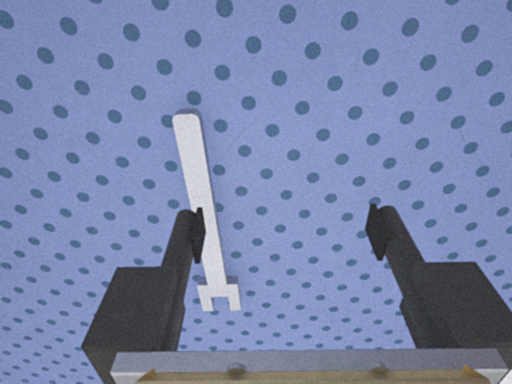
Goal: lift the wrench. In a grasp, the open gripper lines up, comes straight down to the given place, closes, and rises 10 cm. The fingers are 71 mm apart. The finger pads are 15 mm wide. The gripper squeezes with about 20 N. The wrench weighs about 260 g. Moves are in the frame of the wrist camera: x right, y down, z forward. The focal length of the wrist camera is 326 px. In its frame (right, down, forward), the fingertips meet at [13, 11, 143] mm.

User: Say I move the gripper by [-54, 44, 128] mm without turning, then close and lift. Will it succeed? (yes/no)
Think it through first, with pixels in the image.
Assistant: Open fingertips: [163, 259] and [248, 258]
Their height above the table: 4 mm
Way in: clear.
The fingers overlap it by 5 mm from their tips.
Width at the pads: 15 mm
Once gripped, the pads press on it head-on.
Weight: about 260 g
Center of mass: [209, 238], 23 mm horizontally from the middle of where it's gripped
The pads can hold that.
Answer: yes

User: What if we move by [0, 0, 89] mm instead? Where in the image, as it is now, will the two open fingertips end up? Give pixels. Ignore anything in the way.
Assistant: [224, 208] and [324, 206]

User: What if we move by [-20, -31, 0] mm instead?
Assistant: [159, 148] and [322, 145]

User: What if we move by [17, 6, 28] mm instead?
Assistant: [244, 225] and [380, 223]

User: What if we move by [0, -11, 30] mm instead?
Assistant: [213, 194] and [347, 191]
